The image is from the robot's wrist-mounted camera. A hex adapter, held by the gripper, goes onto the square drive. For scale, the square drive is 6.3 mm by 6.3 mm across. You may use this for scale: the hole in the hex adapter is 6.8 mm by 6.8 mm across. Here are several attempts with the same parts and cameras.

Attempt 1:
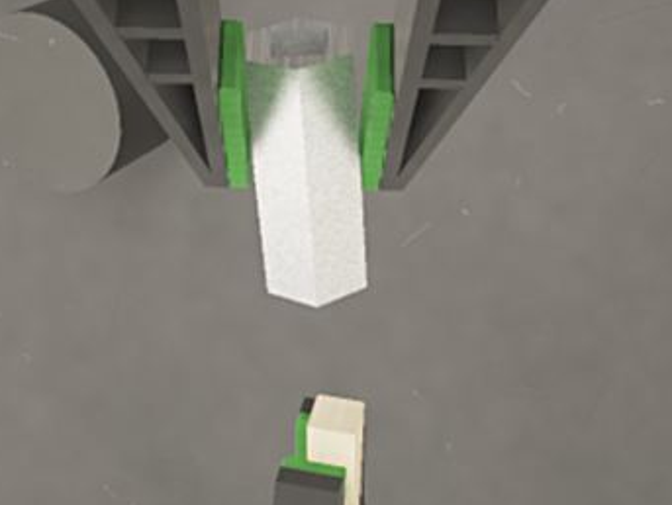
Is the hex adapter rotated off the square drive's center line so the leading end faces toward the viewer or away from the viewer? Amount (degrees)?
1° away
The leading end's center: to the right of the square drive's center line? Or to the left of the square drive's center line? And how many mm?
3.0 mm left
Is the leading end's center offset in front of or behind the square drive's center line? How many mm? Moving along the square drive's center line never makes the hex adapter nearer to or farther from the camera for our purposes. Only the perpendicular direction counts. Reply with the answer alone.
1.4 mm behind
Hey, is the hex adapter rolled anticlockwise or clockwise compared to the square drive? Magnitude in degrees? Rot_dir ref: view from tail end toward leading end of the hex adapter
13° anticlockwise
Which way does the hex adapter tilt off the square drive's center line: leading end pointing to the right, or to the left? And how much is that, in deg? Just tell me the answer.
5° right
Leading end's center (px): x=317, y=274
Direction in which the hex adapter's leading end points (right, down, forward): [0.07, 0.85, 0.52]

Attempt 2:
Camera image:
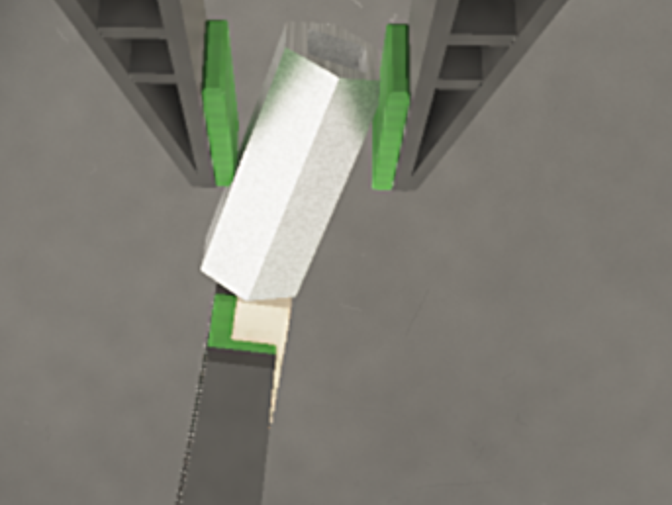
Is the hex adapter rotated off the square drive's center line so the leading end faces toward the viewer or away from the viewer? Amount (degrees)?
0°
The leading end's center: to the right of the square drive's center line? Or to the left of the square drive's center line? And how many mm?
2.4 mm left
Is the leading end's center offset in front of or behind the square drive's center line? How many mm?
0.2 mm in front
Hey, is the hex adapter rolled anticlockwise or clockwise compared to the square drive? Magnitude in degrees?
0°
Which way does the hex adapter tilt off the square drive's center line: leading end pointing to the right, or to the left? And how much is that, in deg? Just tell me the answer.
11° left
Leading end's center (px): x=249, y=268
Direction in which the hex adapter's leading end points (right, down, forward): [-0.34, 0.80, 0.50]

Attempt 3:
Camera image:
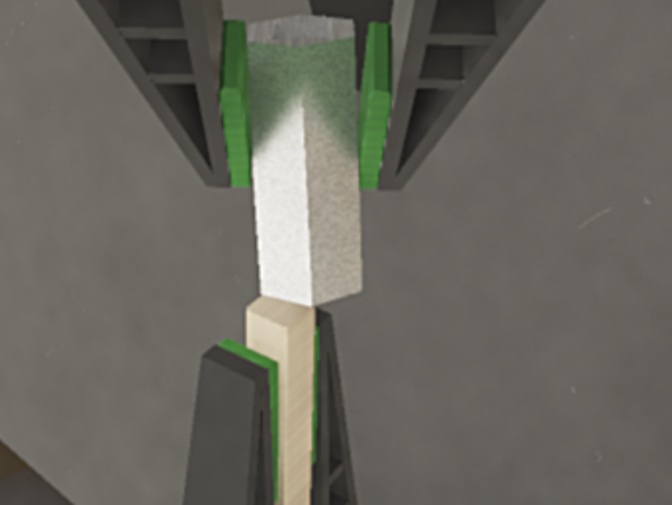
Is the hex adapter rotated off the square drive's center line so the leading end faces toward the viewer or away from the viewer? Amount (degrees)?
8° toward
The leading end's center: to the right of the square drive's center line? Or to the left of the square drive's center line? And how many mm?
3.8 mm right
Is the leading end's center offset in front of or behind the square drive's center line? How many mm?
2.3 mm in front
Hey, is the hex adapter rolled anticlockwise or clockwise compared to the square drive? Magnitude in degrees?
34° anticlockwise
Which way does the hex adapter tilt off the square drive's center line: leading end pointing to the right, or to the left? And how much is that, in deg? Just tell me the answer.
4° right
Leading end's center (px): x=312, y=281
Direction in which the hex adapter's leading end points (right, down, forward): [0.04, 0.92, 0.38]

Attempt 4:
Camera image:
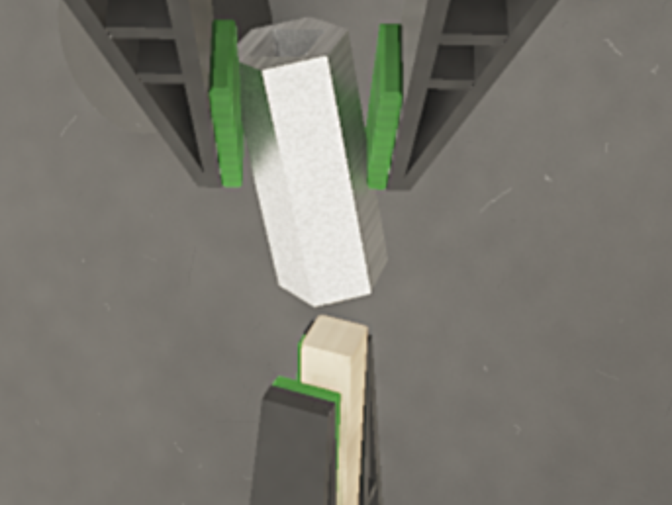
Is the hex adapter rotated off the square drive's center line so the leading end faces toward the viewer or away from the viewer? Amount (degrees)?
0°
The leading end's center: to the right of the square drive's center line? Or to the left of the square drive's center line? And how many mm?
0.4 mm left
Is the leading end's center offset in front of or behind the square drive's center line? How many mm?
4.5 mm behind
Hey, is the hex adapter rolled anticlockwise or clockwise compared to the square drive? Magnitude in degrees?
0°
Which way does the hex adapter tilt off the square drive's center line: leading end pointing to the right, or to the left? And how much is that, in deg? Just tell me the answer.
11° right
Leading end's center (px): x=334, y=274
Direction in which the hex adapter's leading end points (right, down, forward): [0.17, 0.85, 0.50]

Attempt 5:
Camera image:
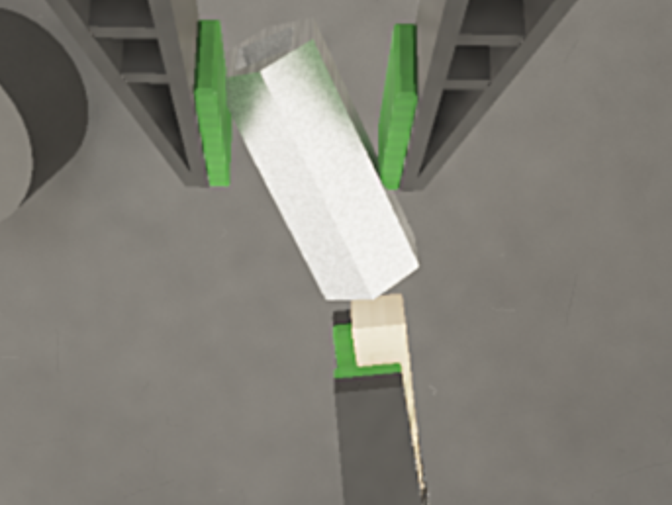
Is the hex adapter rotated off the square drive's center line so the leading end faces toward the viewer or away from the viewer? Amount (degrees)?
2° toward
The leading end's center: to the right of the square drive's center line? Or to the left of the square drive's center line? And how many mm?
0.1 mm left
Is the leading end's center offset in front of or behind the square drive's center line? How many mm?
0.2 mm behind
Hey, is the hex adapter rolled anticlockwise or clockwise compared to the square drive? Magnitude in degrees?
0°
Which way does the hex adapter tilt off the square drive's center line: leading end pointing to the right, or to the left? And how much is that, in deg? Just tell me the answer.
17° right
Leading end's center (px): x=372, y=269
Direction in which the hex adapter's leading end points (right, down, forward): [0.40, 0.81, 0.42]

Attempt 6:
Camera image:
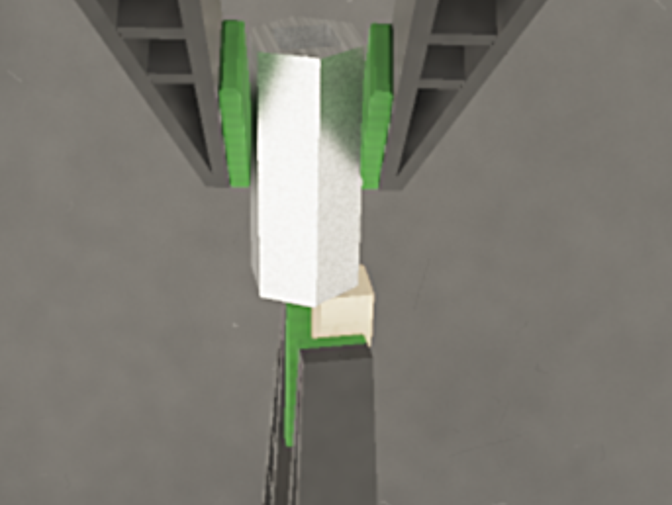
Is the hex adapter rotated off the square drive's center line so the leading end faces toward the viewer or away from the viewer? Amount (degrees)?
2° toward
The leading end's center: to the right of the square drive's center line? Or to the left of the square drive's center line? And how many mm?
4.8 mm left
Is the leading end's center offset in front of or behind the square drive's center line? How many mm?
0.0 mm
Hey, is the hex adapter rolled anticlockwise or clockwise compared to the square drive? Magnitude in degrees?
3° anticlockwise
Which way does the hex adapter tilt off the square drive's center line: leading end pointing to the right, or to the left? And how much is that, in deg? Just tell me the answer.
1° right
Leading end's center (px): x=303, y=277
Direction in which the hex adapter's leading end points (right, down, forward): [-0.01, 0.88, 0.47]

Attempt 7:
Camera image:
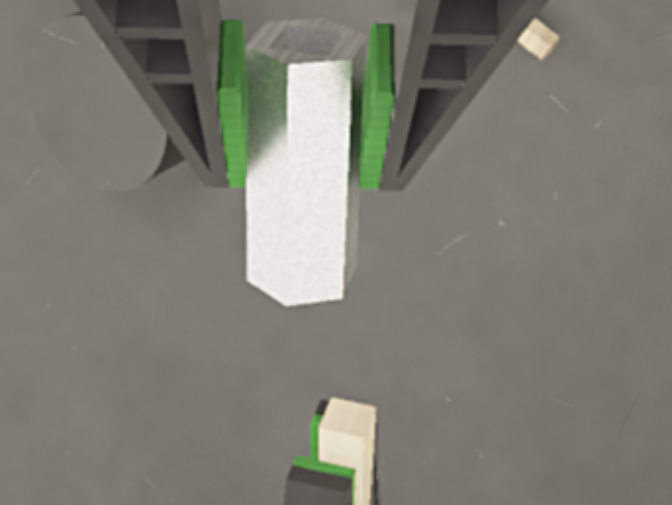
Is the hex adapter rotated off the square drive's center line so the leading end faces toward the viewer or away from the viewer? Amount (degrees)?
0°
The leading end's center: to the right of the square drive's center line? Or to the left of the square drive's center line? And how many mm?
6.4 mm left
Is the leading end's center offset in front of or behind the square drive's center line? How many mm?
3.1 mm in front
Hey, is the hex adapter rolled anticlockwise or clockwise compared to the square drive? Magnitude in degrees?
0°
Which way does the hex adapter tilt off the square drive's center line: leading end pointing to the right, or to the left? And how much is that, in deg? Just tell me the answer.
0°
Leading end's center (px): x=302, y=275
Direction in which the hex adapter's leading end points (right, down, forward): [-0.02, 0.86, 0.51]

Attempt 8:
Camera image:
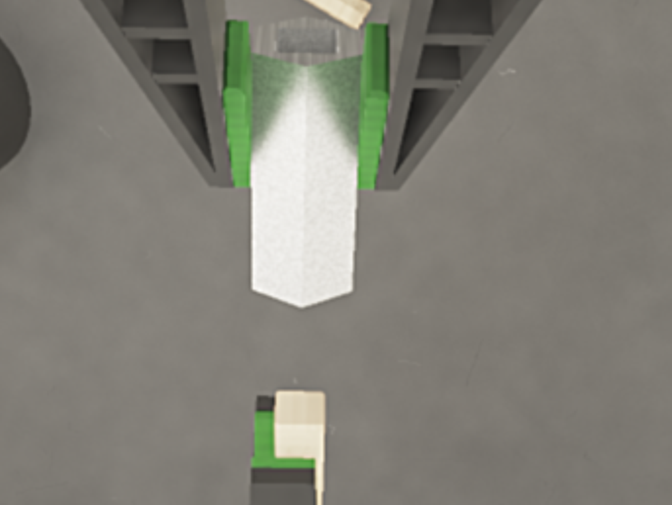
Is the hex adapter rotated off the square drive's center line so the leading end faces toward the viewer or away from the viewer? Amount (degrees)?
0°
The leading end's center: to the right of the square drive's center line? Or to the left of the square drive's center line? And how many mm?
0.0 mm
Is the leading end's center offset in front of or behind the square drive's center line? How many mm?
0.0 mm
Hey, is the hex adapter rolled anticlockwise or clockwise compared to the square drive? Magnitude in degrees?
0°
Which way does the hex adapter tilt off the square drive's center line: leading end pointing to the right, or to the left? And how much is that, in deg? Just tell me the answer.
0°
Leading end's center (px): x=302, y=275
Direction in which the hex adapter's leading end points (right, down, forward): [-0.02, 0.86, 0.51]
